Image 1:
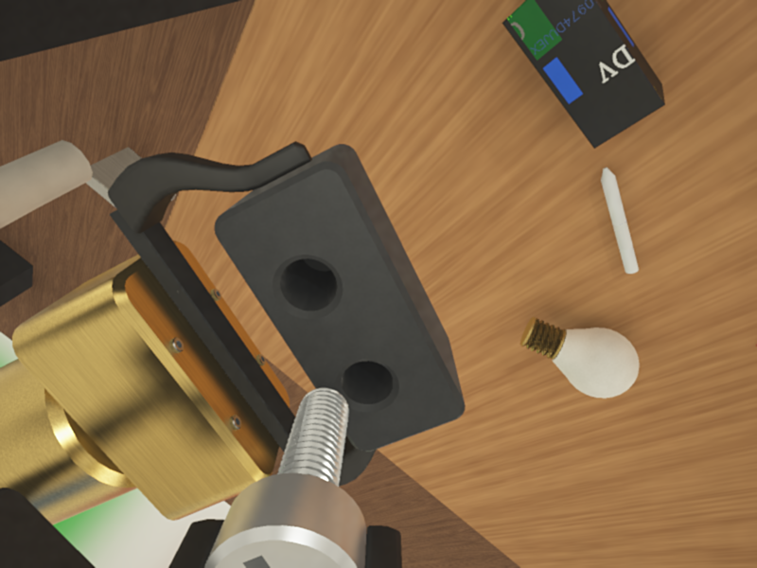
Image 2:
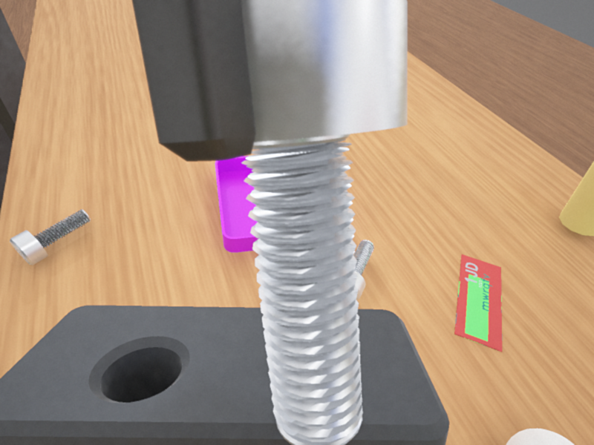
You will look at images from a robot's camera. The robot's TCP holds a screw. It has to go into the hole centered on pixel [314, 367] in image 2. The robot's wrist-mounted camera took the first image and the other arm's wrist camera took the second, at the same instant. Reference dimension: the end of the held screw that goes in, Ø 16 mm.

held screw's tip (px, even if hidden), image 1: (324, 408)
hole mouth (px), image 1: (367, 386)
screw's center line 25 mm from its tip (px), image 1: (313, 459)
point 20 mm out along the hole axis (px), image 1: (364, 429)
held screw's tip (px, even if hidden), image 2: (318, 415)
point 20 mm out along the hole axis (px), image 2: (317, 288)
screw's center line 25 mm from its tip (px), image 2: (308, 289)
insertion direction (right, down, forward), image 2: [-0.02, 0.94, 0.34]
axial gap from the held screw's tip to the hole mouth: 2.8 mm
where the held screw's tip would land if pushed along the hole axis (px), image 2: (318, 427)
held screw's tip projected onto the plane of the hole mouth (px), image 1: (325, 403)
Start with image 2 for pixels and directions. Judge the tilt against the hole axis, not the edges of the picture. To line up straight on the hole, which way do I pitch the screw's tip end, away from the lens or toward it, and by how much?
Away from the lens, 2.9°
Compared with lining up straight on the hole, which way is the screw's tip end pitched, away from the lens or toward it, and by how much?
Toward the lens, 2.9°
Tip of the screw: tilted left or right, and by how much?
Right by 6.3°
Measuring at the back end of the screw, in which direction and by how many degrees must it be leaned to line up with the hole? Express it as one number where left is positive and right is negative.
-6.3°
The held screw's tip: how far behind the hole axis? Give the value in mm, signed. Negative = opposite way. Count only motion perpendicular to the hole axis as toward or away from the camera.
-15.0
